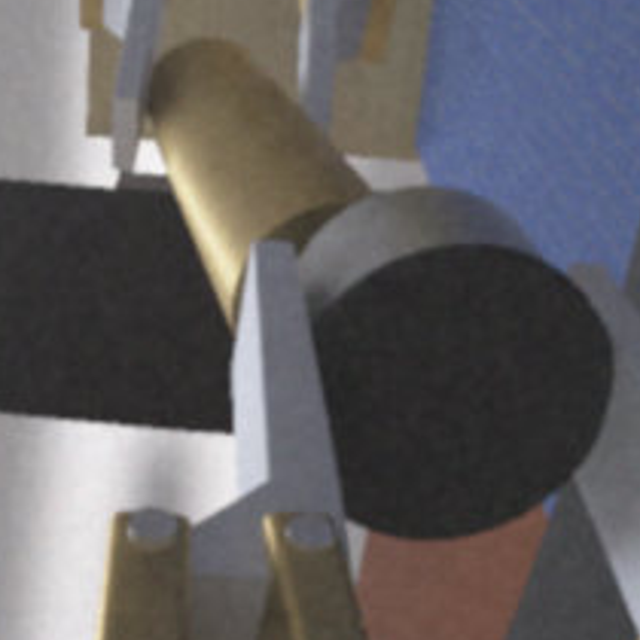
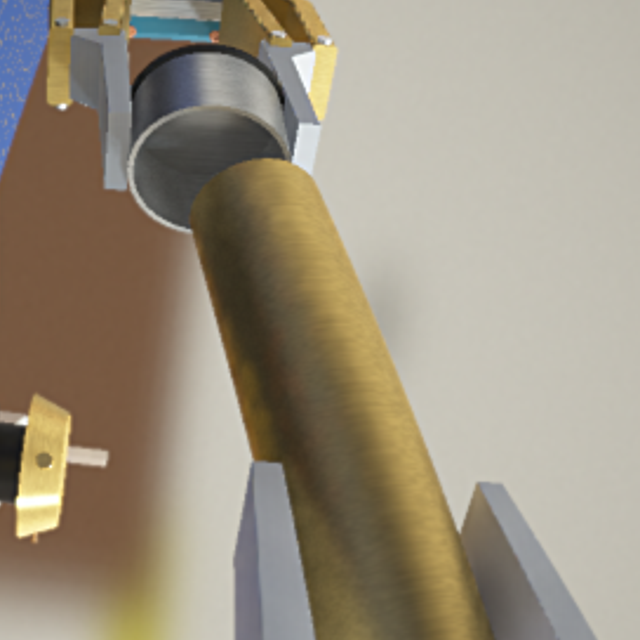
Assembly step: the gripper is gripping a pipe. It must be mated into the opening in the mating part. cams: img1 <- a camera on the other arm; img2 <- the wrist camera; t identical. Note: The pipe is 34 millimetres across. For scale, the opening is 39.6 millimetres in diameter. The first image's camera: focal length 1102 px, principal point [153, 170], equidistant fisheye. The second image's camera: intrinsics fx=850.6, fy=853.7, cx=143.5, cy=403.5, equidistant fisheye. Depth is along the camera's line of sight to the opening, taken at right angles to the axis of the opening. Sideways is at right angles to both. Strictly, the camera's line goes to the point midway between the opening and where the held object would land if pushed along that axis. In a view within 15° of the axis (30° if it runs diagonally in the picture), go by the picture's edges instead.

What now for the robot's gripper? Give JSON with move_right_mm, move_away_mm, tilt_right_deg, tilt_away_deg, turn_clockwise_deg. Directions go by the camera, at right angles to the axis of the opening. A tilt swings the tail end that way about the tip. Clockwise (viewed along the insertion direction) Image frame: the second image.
{"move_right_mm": -10.6, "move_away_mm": -5.9, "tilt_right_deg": -9, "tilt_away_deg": -2, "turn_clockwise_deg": 0}
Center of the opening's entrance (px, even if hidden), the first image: [416, 313]
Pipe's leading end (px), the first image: [332, 300]
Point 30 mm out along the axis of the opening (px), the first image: [386, 241]
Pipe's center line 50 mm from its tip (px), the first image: [266, 194]
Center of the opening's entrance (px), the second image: [210, 173]
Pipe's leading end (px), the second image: [255, 212]
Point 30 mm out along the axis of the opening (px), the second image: [215, 252]
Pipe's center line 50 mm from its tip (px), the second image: [309, 365]
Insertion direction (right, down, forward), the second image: [0.01, -0.80, 0.60]
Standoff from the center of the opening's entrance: 9.9 mm
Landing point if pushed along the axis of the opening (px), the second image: [252, 187]
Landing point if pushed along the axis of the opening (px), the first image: [340, 327]
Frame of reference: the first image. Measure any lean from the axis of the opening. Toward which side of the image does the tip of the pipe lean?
Right
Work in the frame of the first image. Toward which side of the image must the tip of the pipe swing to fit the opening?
Left
